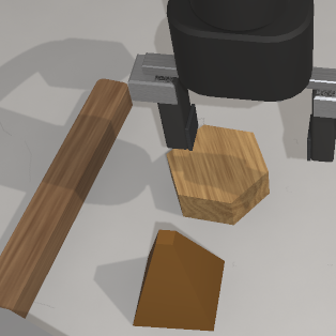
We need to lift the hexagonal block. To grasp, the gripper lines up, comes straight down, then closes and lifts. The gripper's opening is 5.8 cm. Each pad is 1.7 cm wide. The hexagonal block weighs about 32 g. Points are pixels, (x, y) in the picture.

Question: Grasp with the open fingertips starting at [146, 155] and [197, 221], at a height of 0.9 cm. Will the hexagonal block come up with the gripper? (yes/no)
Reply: no
